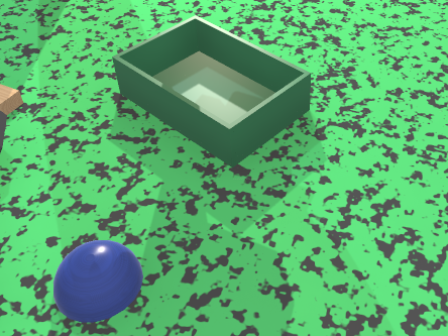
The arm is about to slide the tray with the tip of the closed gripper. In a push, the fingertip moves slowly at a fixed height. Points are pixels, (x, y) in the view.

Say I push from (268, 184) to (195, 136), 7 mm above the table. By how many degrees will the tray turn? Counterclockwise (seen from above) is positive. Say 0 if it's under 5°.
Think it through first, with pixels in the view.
In the view, it goes mostly left.
The center of mass is at (212, 89). Projected to the push's height, it's at (213, 95).
The push's line passes below the center of mass.
Pushing left, below the center of mass, turns it clockwise.
Answer: -21
